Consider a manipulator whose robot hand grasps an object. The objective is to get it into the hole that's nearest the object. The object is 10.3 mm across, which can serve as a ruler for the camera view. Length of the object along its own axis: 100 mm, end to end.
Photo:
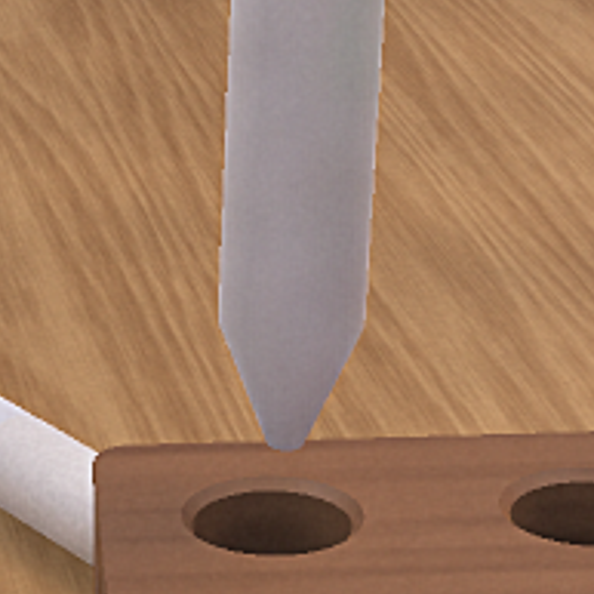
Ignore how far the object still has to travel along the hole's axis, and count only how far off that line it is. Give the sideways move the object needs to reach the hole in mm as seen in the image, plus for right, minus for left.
-0.8 mm
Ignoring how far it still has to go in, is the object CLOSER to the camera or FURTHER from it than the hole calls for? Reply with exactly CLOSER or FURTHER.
FURTHER
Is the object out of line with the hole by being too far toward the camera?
No
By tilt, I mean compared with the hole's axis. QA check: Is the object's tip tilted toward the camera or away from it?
The tip is tilted 2.9° toward the camera.
